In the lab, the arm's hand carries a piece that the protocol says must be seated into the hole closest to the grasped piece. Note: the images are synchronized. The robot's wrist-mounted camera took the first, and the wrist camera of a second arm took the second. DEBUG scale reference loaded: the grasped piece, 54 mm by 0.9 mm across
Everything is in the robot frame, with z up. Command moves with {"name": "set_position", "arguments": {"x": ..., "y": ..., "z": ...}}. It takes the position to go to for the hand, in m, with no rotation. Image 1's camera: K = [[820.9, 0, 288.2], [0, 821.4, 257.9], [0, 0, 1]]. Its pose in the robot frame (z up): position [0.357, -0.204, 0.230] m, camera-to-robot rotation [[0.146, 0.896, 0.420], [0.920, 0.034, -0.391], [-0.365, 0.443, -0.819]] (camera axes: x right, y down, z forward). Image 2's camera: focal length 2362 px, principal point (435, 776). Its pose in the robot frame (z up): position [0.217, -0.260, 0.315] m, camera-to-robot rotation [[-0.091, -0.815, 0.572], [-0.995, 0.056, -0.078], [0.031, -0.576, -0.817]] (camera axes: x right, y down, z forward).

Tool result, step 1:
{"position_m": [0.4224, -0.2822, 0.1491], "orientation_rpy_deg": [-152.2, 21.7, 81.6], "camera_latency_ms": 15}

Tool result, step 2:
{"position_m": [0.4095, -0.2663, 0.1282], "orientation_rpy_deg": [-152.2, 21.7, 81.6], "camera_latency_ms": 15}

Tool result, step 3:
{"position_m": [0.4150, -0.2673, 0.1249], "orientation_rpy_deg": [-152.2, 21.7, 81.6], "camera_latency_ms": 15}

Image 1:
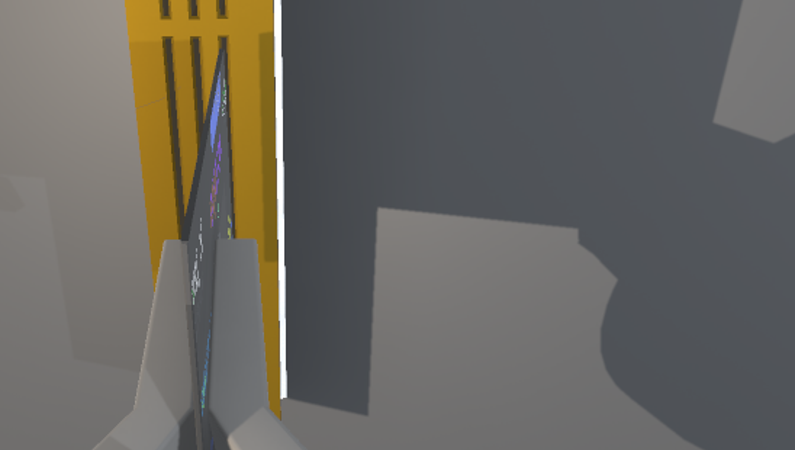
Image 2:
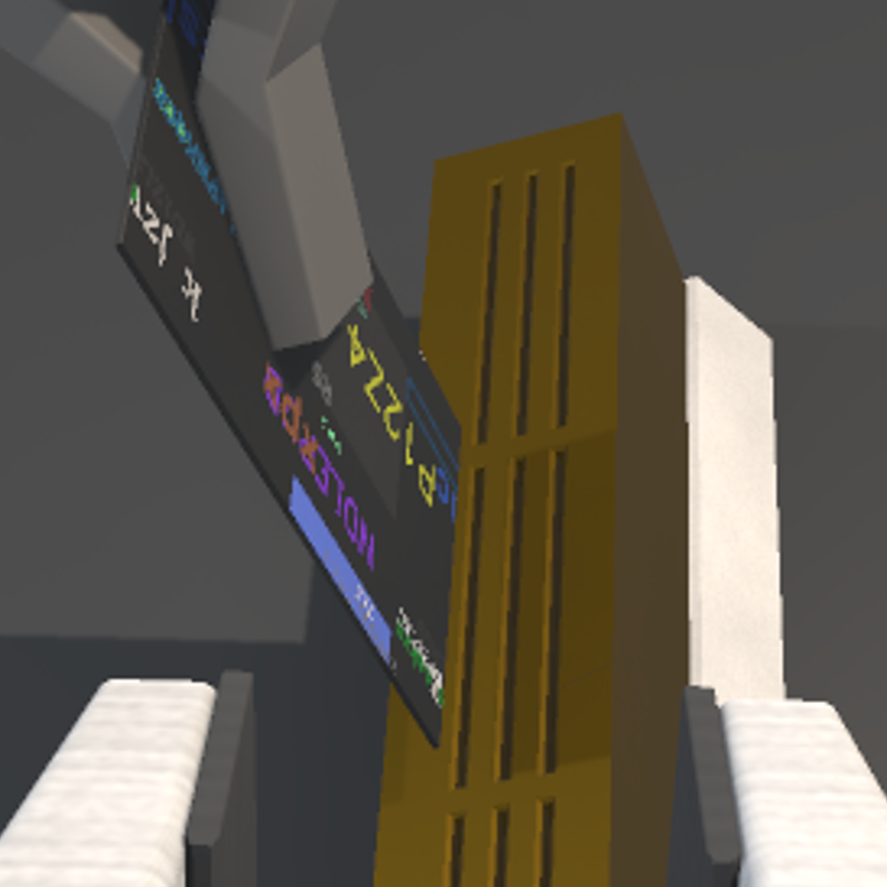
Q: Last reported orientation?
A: [-152.2, 21.7, 81.6]

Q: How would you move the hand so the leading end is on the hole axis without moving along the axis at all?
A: {"name": "set_position", "arguments": {"x": 0.4150, "y": -0.2673, "z": 0.1249}}

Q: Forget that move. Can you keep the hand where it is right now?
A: {"name": "set_position", "arguments": {"x": 0.4150, "y": -0.2673, "z": 0.1249}}
